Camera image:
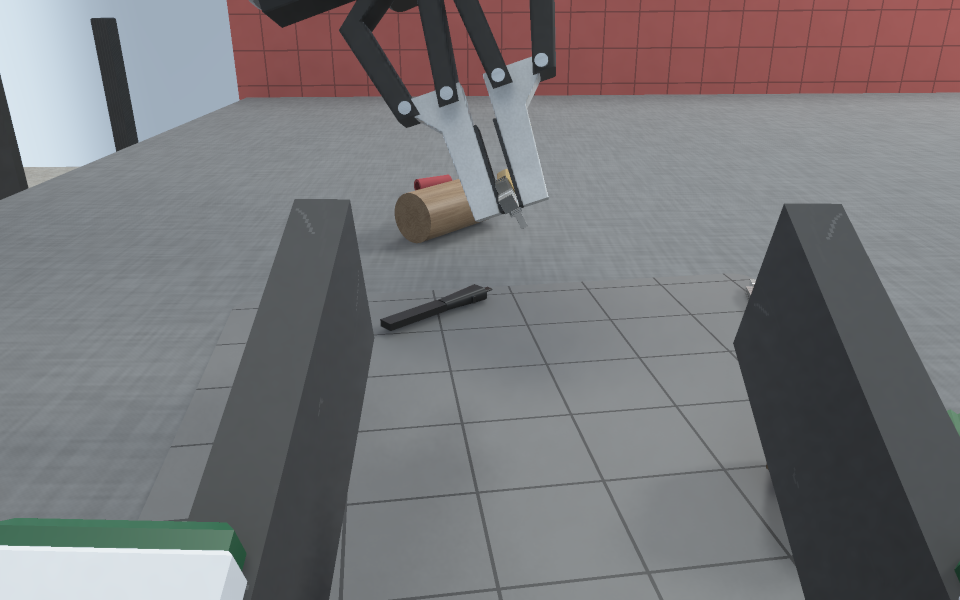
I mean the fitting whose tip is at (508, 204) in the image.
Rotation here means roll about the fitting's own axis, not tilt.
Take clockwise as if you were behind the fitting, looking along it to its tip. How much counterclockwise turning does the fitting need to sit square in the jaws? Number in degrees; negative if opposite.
10
